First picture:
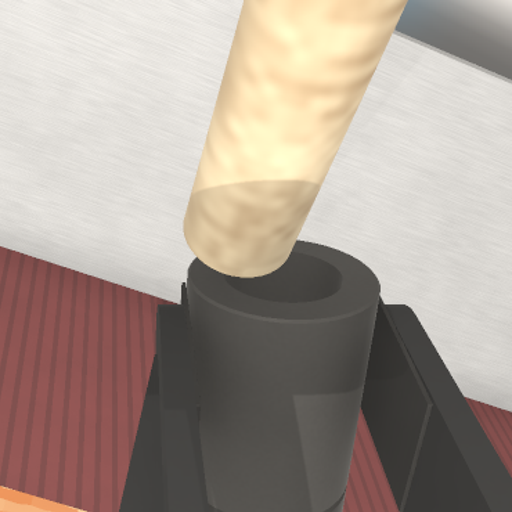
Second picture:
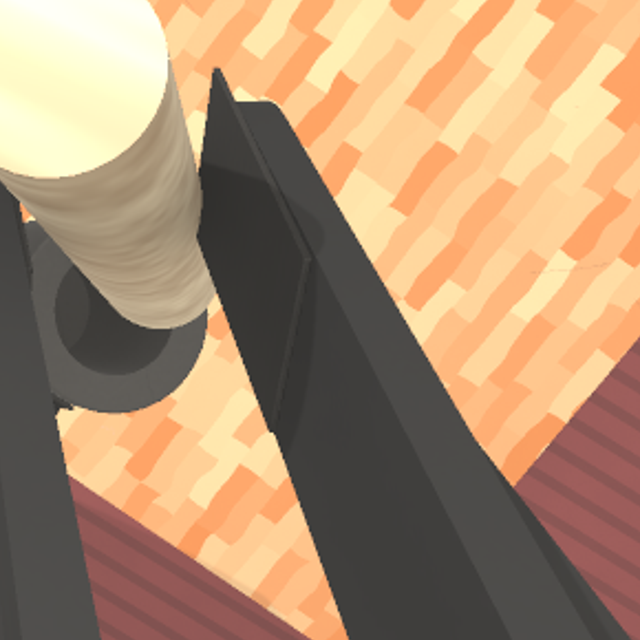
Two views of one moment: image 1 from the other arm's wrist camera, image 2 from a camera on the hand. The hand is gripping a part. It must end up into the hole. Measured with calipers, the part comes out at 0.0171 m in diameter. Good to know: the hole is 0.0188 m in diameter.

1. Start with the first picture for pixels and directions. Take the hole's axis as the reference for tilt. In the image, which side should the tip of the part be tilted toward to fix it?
Right
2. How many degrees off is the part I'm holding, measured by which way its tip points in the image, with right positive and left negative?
-11.3°
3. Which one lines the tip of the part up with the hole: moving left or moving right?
Right
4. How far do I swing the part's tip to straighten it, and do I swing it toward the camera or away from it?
26.2°, toward the camera
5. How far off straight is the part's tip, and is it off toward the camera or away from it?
26.2°, away from the camera
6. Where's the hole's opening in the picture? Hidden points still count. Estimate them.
(282, 274)
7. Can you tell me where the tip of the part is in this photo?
(237, 232)
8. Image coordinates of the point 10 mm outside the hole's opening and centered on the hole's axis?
(288, 215)
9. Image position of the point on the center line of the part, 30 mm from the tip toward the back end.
(294, 78)
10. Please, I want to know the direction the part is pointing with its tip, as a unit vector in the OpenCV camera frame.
[-0.12, 0.54, 0.84]
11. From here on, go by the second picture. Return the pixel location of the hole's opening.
(114, 311)
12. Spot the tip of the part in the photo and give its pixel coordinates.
(159, 269)
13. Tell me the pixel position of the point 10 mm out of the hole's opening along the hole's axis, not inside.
(140, 313)
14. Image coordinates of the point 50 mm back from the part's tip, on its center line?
(122, 199)
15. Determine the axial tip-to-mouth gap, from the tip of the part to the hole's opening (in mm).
7 mm
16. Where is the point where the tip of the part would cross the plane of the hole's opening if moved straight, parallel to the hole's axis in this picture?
(140, 269)
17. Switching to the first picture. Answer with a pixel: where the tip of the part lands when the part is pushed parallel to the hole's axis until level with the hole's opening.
(234, 274)
